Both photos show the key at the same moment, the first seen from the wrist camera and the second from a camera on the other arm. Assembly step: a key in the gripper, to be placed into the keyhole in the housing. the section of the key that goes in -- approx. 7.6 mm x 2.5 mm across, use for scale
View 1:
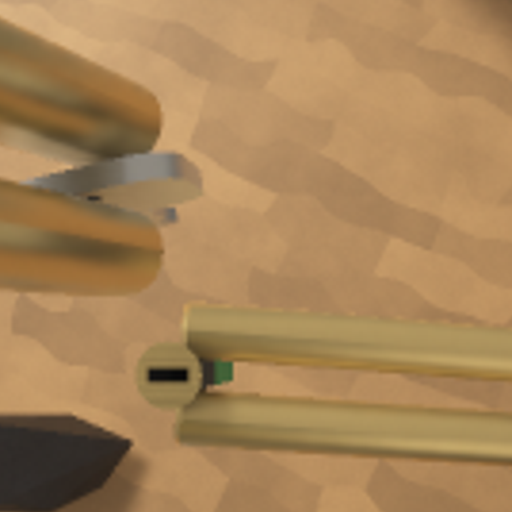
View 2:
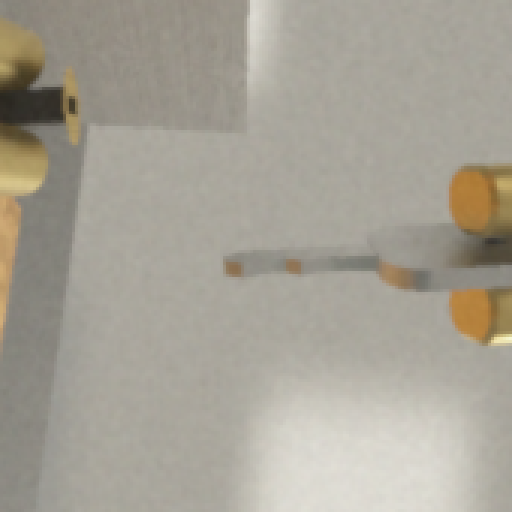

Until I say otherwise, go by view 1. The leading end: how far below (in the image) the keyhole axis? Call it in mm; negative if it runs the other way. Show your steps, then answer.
Leading end at (163, 220), keyhole at (168, 375)
Gap along the axis ≈ 24.5 mm
Pushed straight in, it lands at (189, 234)
Its miss has a component of 141.9 px up in the image
Scale that way ≈ 5.07 px/mm
Offset = 141.9 / 5.07 = 28.0 mm
So: -28.0
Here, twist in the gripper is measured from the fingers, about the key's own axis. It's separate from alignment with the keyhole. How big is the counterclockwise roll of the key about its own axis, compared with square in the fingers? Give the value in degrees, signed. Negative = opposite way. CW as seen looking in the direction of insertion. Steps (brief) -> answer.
Across its leading end, its midline runs from (161, 213) to (164, 227)
Square in the fingers, that would run from (163, 213) to (163, 227)
So it's rolled about 10° counterclockwise
So: +10
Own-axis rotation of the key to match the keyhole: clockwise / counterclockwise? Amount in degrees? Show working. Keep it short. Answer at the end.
Across its leading end, its midline runs from (161, 213) to (164, 227)
Matched to the keyhole, that would run from (163, 213) to (163, 227)
So it's rolled about 10° counterclockwise
So: 10° clockwise
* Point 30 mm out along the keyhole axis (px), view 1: (132, 381)
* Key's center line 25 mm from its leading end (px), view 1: (126, 204)
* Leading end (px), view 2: (223, 265)
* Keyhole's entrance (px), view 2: (72, 105)
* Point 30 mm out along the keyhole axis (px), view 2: (248, 95)
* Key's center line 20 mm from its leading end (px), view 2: (344, 259)
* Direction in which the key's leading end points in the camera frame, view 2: [-0.98, 0.05, 0.21]
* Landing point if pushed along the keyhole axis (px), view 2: (77, 270)
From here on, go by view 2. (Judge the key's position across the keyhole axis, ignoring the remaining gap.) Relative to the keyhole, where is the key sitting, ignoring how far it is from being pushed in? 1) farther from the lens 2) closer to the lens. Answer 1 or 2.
2
